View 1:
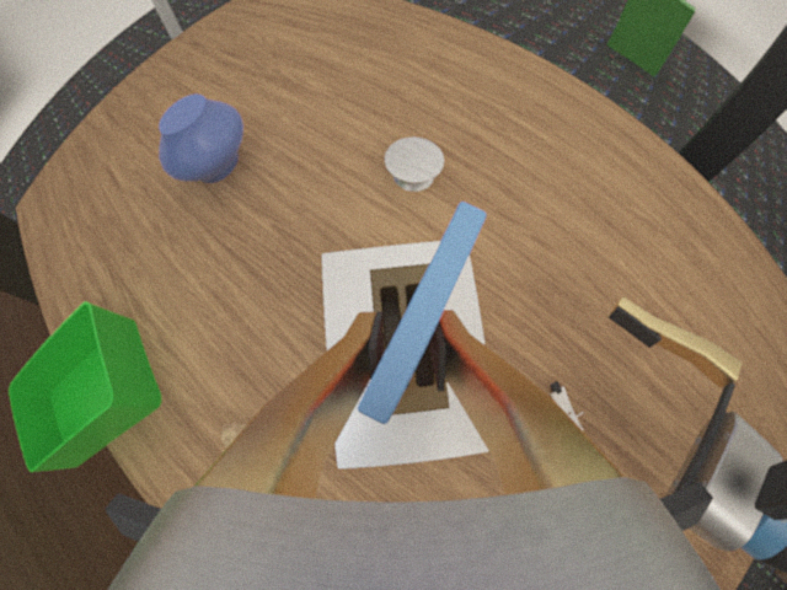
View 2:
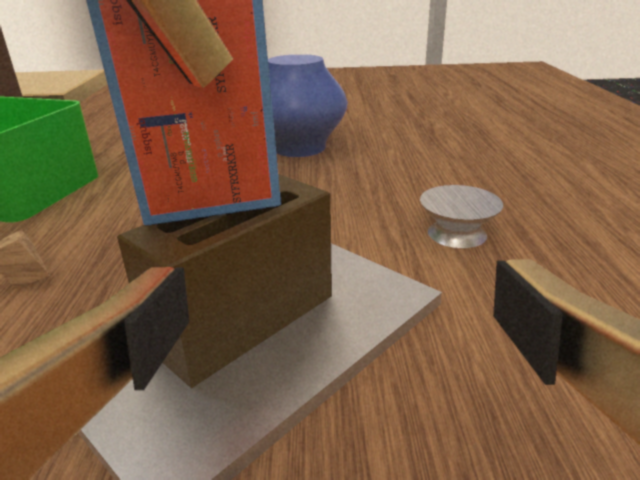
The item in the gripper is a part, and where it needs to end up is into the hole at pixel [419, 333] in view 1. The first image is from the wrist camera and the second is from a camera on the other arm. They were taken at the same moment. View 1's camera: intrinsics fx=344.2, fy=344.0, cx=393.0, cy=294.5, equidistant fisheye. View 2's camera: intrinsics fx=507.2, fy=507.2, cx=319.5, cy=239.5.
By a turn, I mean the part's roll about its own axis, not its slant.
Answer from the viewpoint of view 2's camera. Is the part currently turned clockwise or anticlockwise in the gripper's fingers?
Clockwise

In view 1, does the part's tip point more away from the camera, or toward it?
Away

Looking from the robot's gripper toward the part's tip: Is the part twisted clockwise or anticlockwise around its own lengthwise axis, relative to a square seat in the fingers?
Clockwise

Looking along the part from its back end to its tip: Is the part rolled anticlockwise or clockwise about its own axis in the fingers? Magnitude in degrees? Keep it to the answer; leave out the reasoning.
Clockwise, 27°
